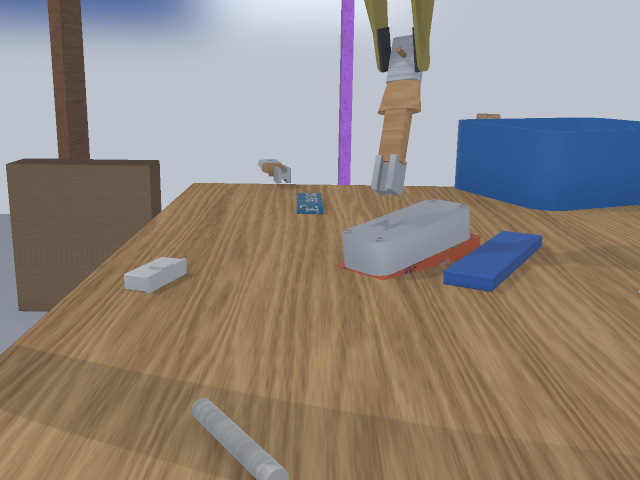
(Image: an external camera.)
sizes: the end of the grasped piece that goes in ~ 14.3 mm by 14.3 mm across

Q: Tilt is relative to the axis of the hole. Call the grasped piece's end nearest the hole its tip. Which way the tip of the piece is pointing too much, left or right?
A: It points too much to the left.
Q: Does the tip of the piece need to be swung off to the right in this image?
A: Yes.
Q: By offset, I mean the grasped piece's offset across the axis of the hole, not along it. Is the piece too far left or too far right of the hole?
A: right
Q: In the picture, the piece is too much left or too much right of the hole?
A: Too much right
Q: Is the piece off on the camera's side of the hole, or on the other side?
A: the other side
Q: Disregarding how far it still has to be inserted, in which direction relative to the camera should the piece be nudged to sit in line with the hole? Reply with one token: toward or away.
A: toward
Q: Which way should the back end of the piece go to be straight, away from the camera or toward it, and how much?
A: Toward the camera, 31 degrees.
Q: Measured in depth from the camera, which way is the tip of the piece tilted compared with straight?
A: Toward the camera
